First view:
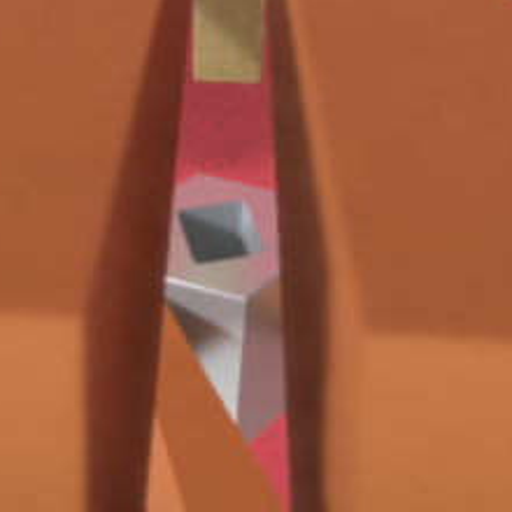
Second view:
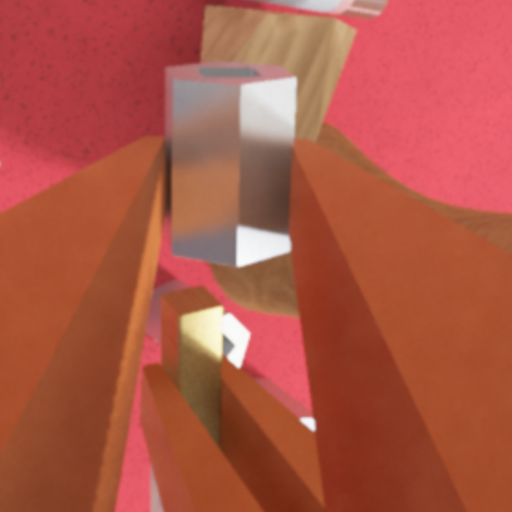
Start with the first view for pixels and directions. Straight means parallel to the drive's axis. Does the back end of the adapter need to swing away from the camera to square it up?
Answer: No
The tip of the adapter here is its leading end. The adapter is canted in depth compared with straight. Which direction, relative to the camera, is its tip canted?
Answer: Toward the camera
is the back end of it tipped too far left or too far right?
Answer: left
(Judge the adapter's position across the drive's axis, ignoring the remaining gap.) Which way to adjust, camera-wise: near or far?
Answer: Far.
